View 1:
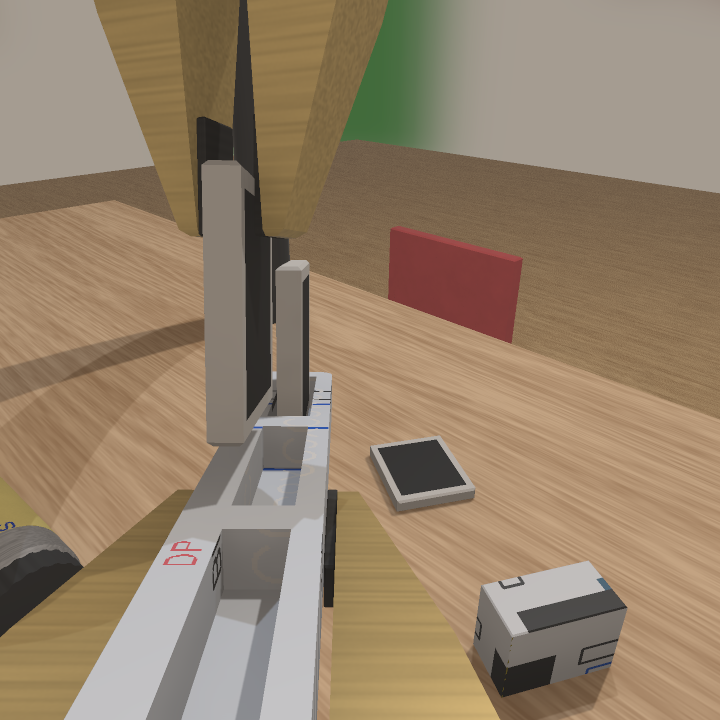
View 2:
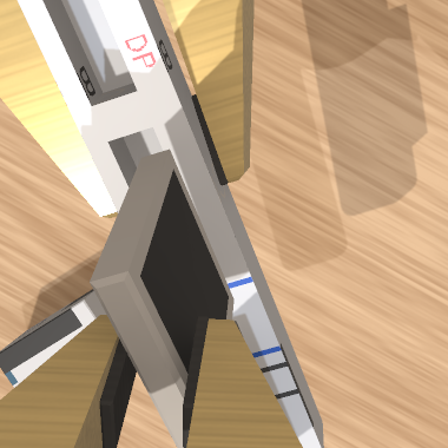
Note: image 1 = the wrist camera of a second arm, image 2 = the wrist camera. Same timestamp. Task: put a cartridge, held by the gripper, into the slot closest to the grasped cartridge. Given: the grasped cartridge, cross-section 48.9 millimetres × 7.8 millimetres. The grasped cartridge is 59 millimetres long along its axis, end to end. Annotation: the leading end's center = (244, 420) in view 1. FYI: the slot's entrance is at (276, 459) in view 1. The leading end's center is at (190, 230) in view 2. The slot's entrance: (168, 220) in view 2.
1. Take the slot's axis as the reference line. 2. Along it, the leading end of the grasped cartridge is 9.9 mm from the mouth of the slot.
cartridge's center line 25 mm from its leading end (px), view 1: (243, 320)
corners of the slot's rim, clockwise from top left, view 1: (263, 426), (308, 426), (295, 505), (231, 505)
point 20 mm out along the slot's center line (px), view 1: (275, 382)
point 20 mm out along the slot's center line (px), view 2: (156, 253)
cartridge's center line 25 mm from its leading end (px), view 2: (179, 281)
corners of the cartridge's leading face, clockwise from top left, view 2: (147, 158), (167, 152), (229, 295), (210, 300)
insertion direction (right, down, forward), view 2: [0.00, -0.39, 0.92]
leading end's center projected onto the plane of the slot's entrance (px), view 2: (195, 214)
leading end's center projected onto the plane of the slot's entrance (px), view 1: (245, 457)

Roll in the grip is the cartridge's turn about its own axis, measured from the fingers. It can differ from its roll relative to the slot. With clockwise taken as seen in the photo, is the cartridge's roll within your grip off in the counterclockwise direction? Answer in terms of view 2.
Yes

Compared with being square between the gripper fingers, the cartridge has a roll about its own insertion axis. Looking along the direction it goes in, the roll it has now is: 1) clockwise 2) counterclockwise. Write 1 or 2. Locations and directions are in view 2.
2

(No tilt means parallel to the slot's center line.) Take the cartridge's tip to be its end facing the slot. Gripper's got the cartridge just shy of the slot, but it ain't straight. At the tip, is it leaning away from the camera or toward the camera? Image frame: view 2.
Toward

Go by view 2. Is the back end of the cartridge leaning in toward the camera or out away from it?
away

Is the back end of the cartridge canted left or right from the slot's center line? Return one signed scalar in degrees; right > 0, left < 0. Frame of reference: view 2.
2.1

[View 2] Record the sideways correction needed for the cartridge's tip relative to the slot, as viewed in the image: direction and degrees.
Right, 2.1°

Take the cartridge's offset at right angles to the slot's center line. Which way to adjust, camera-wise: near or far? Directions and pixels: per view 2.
Far.

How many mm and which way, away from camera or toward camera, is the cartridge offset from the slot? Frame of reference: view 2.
4.3 mm toward the camera.

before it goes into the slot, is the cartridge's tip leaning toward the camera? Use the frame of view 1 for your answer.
yes

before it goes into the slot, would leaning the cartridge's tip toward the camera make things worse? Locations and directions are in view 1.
yes
